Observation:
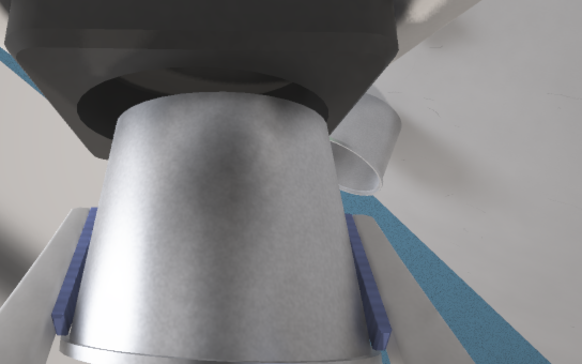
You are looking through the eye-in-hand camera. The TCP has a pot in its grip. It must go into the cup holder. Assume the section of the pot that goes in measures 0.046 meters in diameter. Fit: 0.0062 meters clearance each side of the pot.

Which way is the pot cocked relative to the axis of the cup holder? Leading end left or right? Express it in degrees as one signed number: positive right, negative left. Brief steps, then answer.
Leading end at [219, 133]
30 mm back along its center line: [217, 272]
If it were straight, that would be at [218, 272]
The difference has a component of 0.4 px left
At about 4.92 px/mm, that's 0.4 / 4.92 = 0.1 mm
Its rear end leans asin(0.1 / 30) = 0° that way
Answer: 0
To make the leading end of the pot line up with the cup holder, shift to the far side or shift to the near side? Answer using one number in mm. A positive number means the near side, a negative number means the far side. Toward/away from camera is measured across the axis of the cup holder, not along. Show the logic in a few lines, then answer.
Leading end at [219, 133], cup holder at [201, 122]
Gap along the axis ≈ 4.6 mm
Pushed straight in, it lands at [220, 113]
Its miss has a component of 8.6 px to the near side
Scale that way ≈ 1.5 px/mm
Offset = 8.6 / 1.5 = 5.7 mm
Answer: -5.7
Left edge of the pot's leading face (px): [118, 131]
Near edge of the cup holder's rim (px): [199, 66]
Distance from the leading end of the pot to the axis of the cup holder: 7.2 mm
